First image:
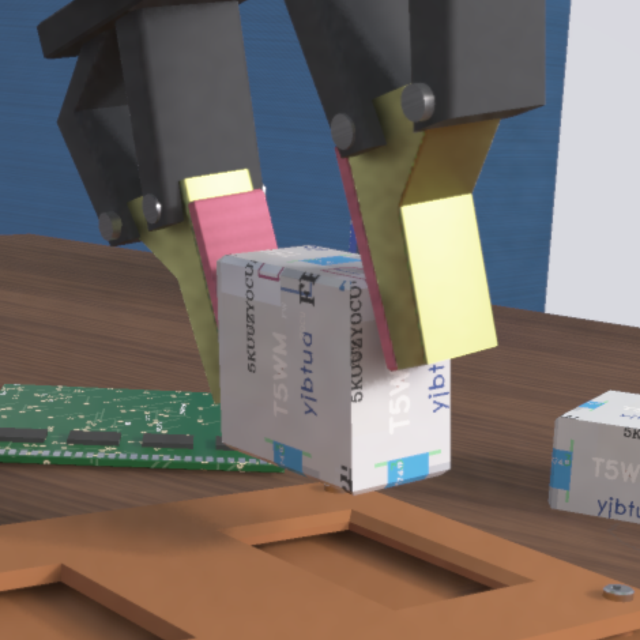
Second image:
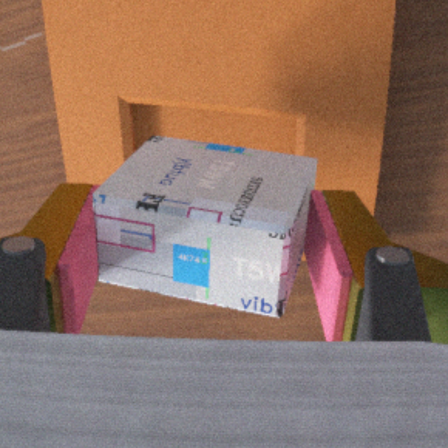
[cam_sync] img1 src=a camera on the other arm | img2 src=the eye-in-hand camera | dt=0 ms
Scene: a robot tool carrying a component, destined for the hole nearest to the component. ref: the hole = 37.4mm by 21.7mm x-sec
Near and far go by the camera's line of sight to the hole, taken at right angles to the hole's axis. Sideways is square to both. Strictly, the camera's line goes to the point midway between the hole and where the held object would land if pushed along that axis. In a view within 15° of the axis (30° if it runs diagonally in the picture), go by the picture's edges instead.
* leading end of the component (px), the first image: [332, 461]
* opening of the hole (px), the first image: [370, 554]
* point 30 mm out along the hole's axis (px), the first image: [384, 348]
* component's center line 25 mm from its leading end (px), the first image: [329, 292]
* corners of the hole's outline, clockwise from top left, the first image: [234, 531], [349, 513], [515, 579], [396, 603]
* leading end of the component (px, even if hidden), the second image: [232, 184]
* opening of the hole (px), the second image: [209, 157]
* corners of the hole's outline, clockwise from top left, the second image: [126, 104], [295, 121], [291, 211], [134, 189]
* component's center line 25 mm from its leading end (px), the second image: [193, 246]
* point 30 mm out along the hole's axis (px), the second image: [159, 232]
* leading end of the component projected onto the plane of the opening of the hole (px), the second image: [247, 157]
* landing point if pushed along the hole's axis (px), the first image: [327, 540]
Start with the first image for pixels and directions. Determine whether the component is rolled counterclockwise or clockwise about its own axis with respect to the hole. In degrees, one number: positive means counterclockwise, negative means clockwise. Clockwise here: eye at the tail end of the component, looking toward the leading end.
-2
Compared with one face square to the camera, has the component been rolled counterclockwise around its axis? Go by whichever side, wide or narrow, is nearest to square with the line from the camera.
yes
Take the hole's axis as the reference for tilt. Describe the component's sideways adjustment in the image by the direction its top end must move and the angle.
Right, 4°
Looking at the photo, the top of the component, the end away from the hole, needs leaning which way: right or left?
right
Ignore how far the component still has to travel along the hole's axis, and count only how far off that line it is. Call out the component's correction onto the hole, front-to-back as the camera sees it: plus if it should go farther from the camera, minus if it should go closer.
-6 mm
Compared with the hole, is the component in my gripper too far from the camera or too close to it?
It's too far from the camera.
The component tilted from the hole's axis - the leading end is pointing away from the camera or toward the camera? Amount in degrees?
away, 3°
